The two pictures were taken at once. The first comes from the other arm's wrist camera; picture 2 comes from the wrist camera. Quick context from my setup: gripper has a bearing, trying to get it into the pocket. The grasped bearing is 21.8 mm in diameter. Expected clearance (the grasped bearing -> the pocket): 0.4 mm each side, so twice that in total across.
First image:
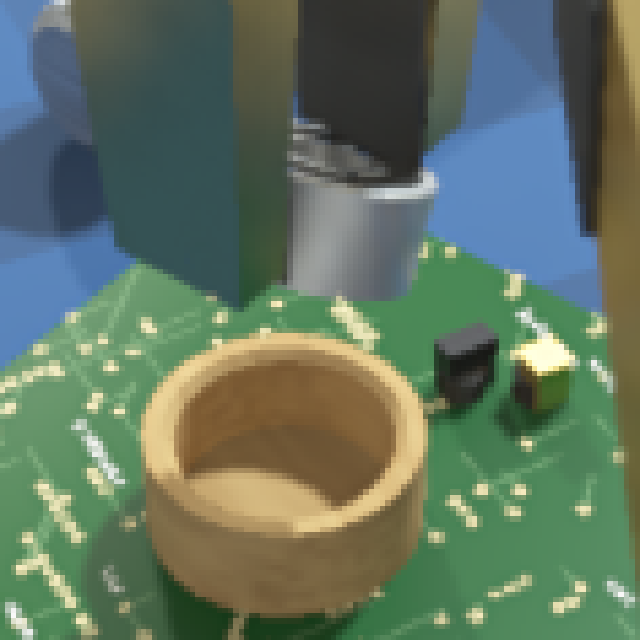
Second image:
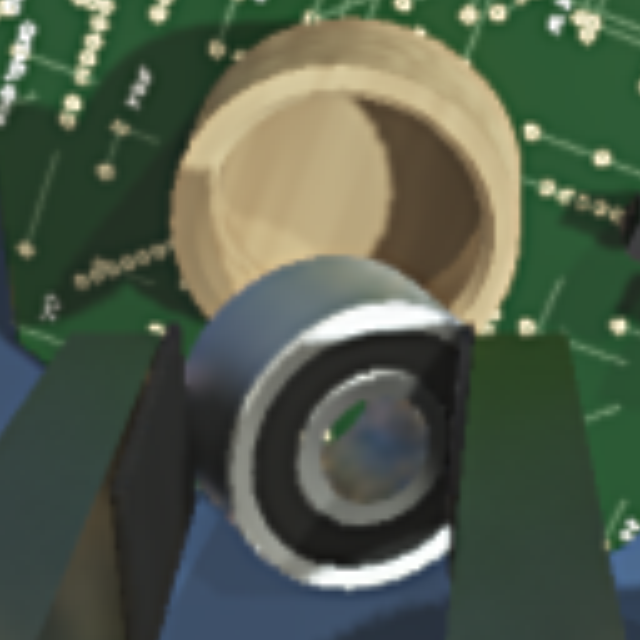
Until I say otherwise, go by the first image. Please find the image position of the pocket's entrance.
[284, 430]

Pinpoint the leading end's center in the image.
[300, 258]

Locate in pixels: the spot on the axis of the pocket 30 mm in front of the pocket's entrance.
[280, 201]

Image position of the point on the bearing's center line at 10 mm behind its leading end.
[326, 159]

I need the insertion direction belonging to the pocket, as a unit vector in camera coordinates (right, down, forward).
[0.00, 0.82, 0.57]

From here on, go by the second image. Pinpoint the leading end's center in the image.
[317, 395]

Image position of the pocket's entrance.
[345, 231]

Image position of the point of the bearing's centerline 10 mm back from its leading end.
[372, 447]

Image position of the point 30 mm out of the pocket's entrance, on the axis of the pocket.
[310, 403]

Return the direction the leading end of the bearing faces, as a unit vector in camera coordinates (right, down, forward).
[-0.47, -0.39, 0.79]

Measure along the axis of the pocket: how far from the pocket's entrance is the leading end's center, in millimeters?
24 mm

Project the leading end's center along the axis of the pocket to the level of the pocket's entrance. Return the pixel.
[344, 257]

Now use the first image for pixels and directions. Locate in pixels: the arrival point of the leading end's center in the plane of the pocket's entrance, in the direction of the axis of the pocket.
[301, 440]

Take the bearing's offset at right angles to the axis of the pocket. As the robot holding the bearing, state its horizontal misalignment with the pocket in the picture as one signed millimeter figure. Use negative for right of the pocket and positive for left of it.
-2 mm

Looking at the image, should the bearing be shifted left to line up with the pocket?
Yes

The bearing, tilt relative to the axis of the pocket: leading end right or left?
left

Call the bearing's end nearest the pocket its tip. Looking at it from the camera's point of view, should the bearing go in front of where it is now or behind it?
behind

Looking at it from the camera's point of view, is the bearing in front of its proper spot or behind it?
front

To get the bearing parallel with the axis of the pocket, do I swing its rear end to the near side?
yes

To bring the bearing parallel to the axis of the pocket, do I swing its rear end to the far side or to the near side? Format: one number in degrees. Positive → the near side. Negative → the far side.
24
